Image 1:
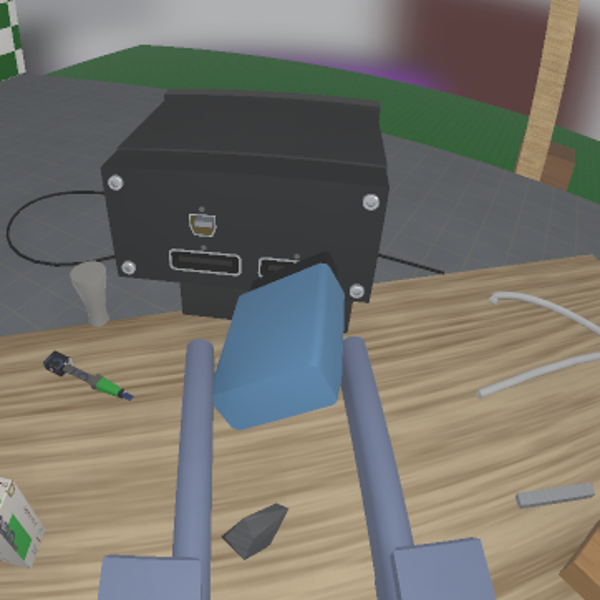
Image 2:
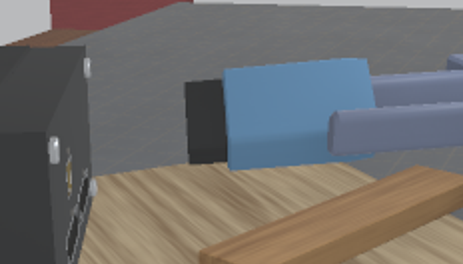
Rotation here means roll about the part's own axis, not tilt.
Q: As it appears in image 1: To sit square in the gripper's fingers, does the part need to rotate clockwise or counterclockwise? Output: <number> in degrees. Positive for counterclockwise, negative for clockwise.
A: -31
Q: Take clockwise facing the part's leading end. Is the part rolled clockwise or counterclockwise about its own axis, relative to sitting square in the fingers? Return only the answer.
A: clockwise
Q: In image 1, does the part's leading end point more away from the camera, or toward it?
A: away
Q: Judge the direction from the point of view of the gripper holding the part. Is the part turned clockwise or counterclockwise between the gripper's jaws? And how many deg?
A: counterclockwise, 31°
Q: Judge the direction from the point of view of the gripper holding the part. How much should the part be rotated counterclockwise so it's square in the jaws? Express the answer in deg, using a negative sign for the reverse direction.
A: -31
